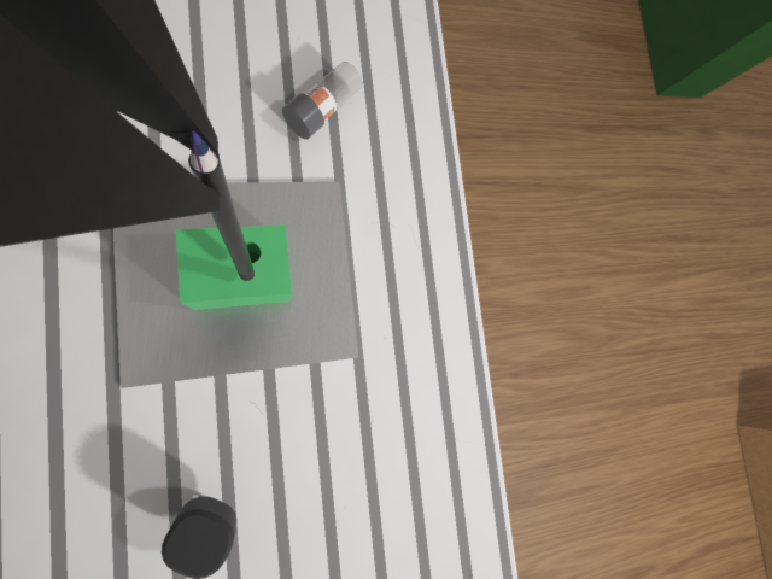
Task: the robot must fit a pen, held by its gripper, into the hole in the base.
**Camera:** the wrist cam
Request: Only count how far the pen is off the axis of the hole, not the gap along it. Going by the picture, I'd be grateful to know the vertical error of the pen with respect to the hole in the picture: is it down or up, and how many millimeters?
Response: Down, 13.7 mm
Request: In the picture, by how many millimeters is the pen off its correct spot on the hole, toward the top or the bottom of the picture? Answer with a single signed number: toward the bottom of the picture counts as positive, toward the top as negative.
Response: +13.7 mm
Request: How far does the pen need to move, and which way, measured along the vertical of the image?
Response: 13.7 mm toward the top
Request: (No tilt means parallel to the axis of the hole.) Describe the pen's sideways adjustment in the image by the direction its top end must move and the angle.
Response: Right, 2°
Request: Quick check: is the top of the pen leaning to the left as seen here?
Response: Yes.
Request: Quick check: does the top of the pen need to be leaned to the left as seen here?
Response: No.
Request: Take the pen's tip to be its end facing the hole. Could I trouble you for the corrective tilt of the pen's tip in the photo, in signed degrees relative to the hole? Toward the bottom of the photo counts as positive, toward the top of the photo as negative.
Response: -5°
